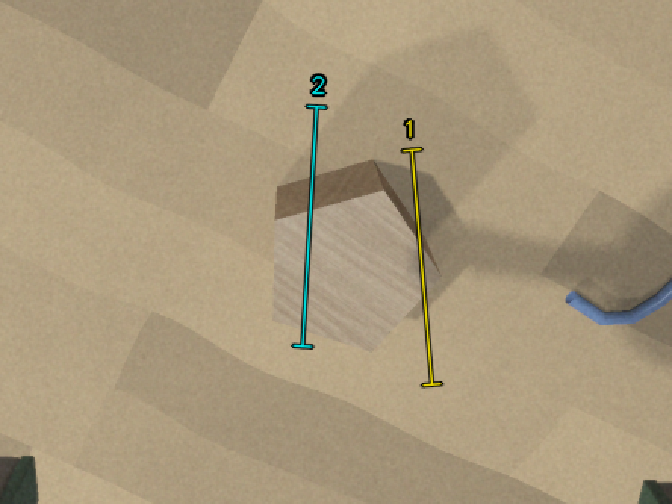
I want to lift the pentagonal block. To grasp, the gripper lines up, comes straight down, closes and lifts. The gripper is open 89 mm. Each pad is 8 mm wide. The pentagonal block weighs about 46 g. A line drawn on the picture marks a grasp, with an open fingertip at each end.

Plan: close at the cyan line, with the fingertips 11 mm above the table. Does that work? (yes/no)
yes
